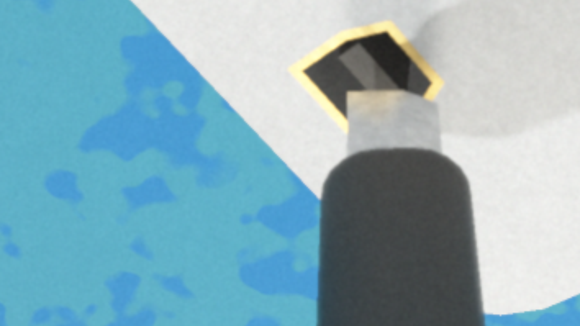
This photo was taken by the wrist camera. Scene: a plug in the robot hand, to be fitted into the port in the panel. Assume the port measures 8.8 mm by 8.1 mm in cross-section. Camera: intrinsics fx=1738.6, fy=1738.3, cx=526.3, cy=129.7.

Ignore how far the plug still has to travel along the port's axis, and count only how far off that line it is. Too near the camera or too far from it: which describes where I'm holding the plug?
Too far from it.
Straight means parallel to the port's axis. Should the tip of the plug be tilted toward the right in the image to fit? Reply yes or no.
yes
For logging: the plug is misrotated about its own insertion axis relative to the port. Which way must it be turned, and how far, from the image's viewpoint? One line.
counterclockwise 37.7 degrees
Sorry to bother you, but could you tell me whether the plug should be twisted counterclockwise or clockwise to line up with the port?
Counterclockwise
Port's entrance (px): x=372, y=82
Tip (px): x=393, y=131
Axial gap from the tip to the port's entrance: 3.9 mm
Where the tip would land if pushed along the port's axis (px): x=396, y=108
